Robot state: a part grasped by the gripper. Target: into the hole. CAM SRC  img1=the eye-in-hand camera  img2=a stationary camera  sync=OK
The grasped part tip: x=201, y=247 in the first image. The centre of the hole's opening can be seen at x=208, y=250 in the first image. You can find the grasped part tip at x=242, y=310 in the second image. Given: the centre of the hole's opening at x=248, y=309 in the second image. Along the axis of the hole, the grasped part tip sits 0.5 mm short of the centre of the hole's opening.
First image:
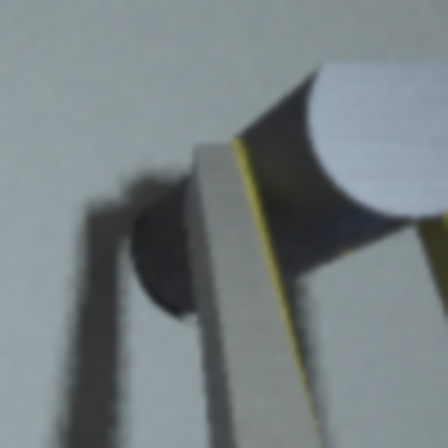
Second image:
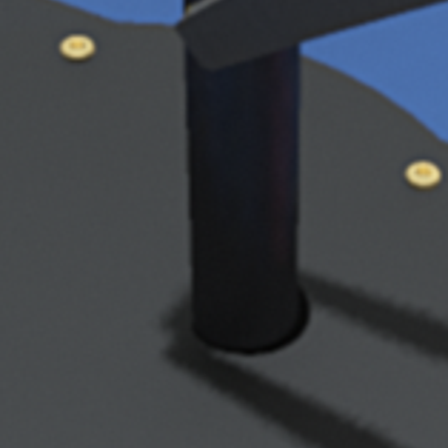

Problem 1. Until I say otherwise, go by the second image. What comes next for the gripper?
Tilt the part's back end 3° closer to the camera, pivoting on its tip. Roll it 3° counterclockwise, as seen from its back end. Move the part 0.8 mm right. Then push it straight in.
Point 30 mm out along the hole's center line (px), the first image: x=263, y=228
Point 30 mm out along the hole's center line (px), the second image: x=254, y=152
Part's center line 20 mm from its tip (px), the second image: x=241, y=203
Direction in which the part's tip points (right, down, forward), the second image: [-0.04, 0.74, 0.67]
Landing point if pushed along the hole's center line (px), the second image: x=242, y=312
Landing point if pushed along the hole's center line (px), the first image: x=200, y=247

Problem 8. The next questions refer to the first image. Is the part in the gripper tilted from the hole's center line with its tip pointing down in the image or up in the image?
Down

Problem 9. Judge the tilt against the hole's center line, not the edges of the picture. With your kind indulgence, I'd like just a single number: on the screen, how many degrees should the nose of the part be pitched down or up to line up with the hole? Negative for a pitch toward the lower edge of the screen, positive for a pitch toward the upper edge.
+3°
